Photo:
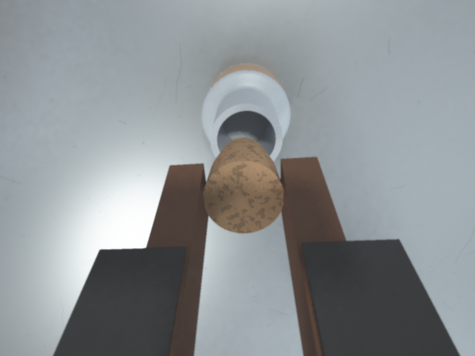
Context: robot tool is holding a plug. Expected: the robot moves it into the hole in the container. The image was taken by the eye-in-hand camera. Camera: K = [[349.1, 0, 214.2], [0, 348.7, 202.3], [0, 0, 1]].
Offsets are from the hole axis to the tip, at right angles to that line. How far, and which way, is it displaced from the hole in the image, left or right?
1.4 mm left
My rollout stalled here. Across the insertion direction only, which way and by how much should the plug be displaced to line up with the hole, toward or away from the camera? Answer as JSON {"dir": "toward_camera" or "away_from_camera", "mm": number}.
{"dir": "toward_camera", "mm": 5.3}
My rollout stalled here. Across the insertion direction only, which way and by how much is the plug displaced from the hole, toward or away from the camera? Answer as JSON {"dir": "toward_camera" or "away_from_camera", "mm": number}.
{"dir": "away_from_camera", "mm": 5.3}
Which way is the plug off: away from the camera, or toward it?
away
